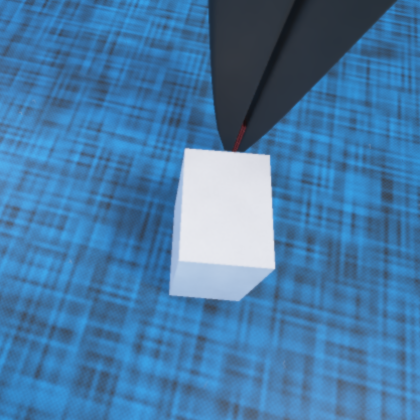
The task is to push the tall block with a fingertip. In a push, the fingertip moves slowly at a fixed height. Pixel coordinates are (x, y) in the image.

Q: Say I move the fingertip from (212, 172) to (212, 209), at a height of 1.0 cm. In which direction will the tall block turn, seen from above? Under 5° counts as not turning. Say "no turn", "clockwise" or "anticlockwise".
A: no turn
